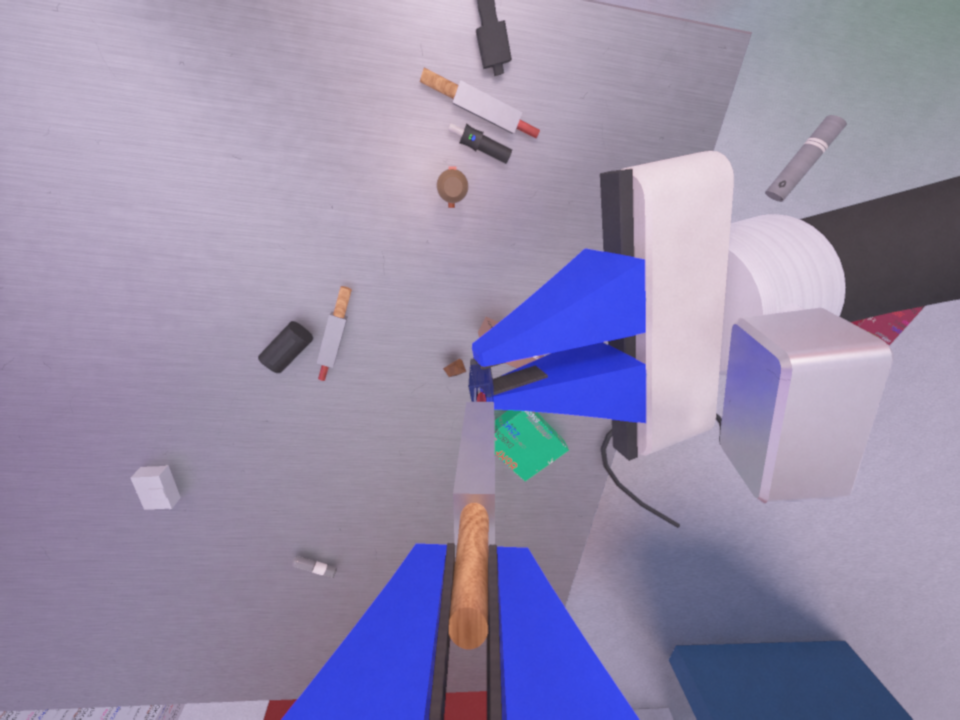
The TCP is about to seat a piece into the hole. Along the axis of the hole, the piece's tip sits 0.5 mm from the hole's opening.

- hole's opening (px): (481, 398)
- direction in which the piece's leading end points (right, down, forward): [0.03, -0.32, 0.95]
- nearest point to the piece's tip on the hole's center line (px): (481, 398)
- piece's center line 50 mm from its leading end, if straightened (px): (479, 501)
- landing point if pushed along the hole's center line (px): (481, 398)
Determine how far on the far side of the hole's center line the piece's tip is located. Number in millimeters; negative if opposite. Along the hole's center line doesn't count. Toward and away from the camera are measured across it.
0.2
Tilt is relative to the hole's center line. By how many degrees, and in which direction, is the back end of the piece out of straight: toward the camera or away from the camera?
6.2°, toward the camera
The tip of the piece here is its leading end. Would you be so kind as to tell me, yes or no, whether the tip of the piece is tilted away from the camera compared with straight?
Yes
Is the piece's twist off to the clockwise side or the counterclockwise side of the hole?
clockwise
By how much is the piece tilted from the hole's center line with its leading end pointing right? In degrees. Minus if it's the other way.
0.9
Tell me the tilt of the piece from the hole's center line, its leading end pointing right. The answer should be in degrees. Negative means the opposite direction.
0.9
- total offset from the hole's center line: 0.3 mm
